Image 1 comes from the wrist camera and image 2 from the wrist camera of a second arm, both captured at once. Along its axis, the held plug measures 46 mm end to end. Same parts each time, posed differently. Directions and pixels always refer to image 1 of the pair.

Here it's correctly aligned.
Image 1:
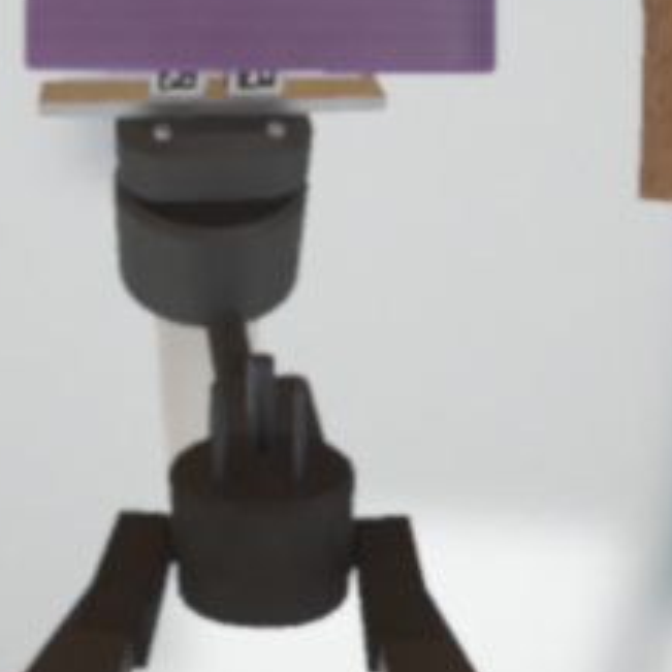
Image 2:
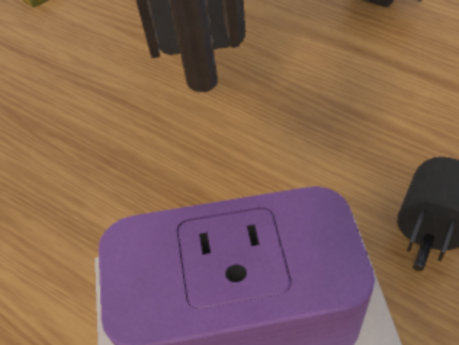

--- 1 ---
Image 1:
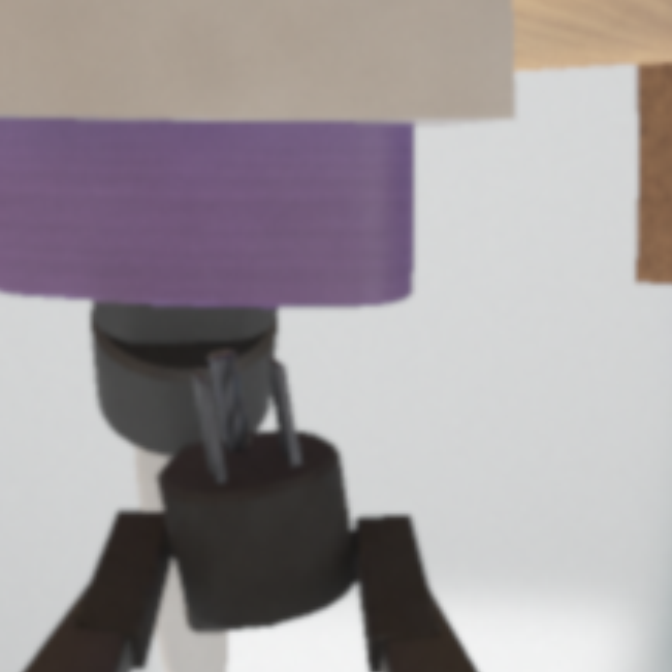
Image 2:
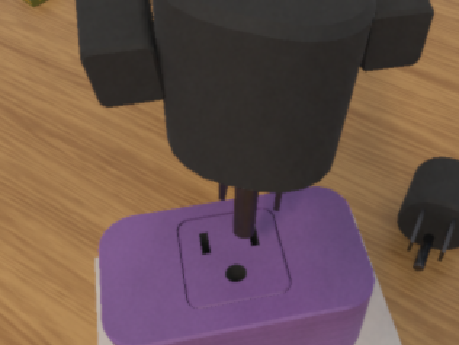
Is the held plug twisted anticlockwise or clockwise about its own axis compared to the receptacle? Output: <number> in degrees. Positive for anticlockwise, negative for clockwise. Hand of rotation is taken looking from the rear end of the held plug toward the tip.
-19
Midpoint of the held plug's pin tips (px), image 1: [230, 360]
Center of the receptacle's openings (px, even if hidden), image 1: [199, 281]

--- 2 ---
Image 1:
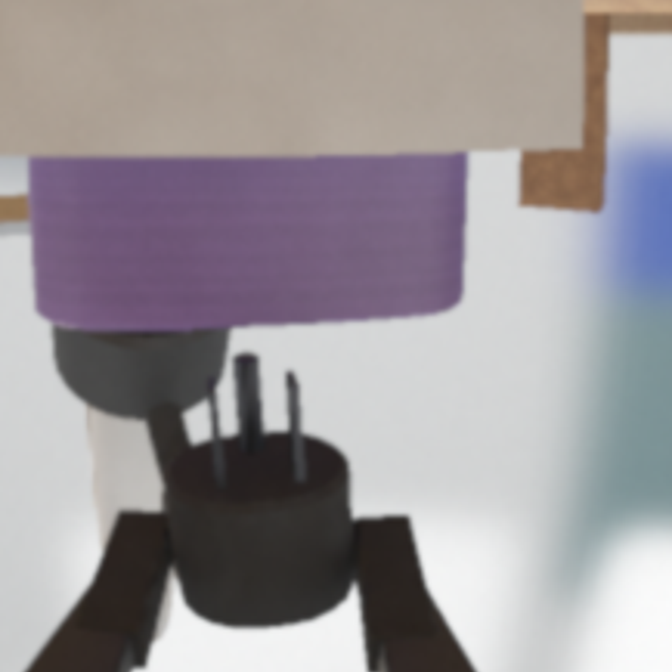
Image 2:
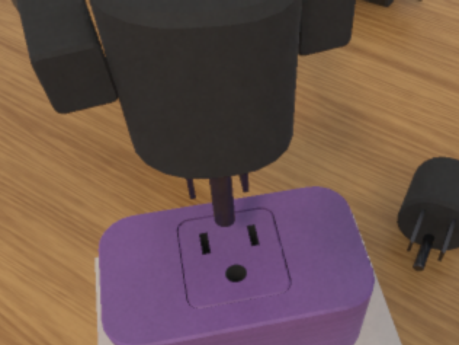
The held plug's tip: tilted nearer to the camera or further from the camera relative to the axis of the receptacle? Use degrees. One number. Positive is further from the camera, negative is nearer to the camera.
1
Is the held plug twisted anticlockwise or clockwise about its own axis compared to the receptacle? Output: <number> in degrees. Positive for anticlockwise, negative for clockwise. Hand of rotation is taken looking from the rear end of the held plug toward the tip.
0
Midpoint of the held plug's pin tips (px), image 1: [248, 368]
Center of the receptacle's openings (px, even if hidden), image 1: [245, 289]
